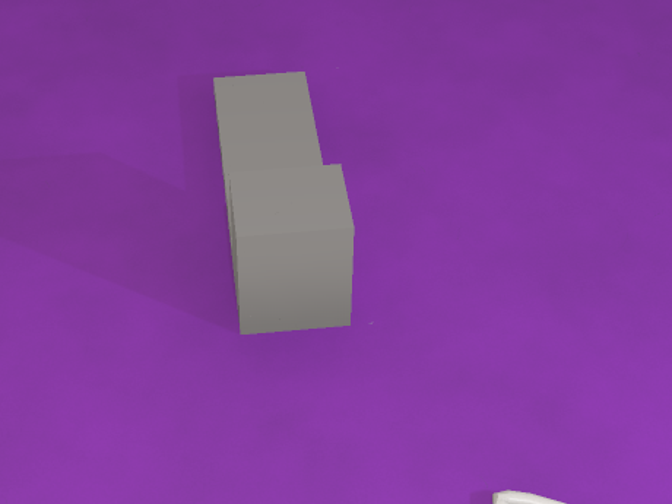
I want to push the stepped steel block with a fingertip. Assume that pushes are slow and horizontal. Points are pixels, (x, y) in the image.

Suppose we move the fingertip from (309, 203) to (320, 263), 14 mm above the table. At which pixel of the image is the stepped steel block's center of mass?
(282, 214)

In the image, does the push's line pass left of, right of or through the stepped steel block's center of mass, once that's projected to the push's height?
Right of it

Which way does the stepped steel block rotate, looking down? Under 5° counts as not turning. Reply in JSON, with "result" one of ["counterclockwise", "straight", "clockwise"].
{"result": "clockwise"}
